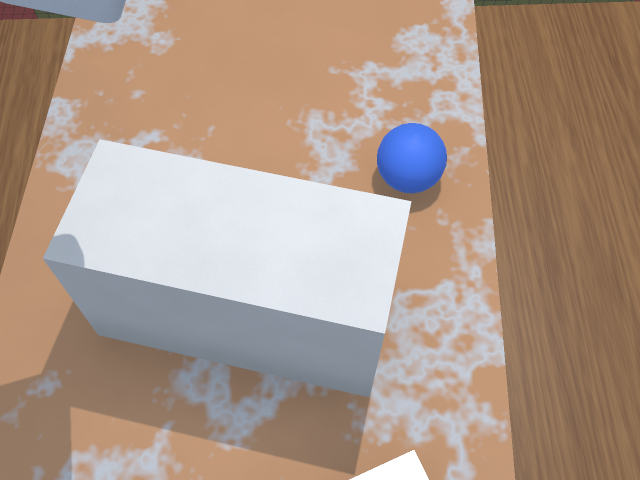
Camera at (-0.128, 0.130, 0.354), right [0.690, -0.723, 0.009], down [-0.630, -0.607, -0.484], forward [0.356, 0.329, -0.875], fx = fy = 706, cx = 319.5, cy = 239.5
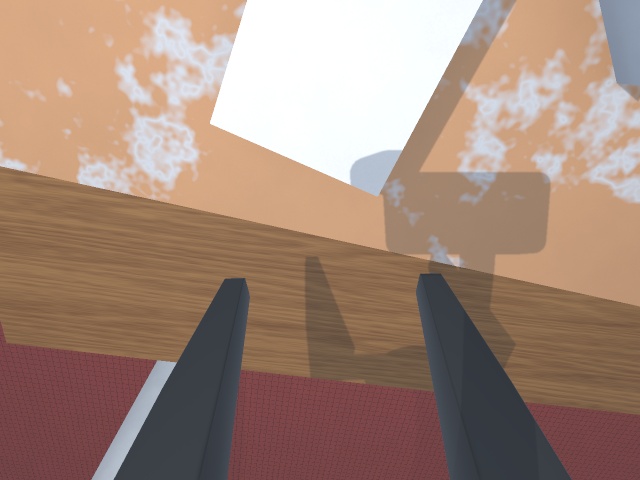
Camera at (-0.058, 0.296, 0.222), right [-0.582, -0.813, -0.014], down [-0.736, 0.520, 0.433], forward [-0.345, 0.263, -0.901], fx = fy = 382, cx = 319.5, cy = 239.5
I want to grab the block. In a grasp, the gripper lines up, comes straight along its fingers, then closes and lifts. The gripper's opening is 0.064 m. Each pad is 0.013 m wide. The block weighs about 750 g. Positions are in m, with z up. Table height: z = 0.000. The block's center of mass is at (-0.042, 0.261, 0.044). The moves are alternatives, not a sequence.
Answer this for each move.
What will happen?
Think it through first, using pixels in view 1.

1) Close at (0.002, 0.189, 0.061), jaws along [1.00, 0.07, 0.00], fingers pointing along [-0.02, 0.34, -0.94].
Open fingertips: (374, 343) and (457, 244)
Their height above the table: 0.061 m
Way in: a finger hits the block at (384, 333).
Answer: A finger hits the block on the way in.

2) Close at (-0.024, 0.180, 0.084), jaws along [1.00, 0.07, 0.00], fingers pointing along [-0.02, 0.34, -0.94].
Open fingertips: (353, 382) and (446, 270)
Their height above the table: 0.084 m
Way in: clear.
The fingers overlap it by 0.003 m from their tips.
They meet a corner or a slope.
That's too steep for friction to hold.
Answer: It slips out as the fingers close.
